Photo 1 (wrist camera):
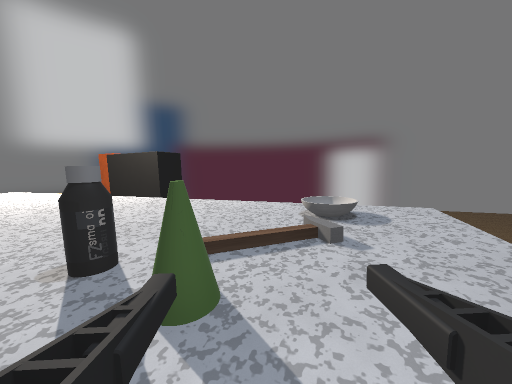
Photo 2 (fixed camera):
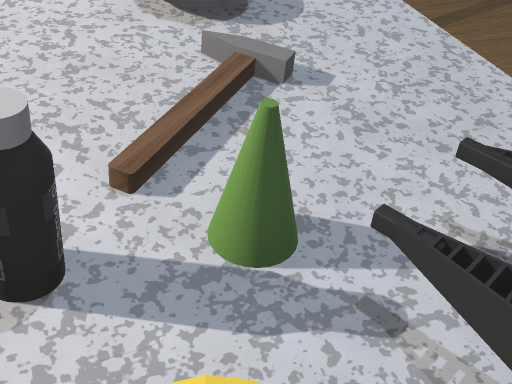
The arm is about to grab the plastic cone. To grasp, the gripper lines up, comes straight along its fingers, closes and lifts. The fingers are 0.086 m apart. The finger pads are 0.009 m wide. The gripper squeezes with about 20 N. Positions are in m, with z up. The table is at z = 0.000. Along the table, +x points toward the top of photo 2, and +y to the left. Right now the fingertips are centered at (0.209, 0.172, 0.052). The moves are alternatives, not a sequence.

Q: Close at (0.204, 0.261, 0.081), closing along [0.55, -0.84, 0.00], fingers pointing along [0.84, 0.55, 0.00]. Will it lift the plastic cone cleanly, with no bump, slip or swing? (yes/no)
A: no

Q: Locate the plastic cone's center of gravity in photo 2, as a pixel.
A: (257, 200)

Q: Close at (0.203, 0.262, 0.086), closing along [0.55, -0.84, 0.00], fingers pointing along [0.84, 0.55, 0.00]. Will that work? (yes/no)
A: no
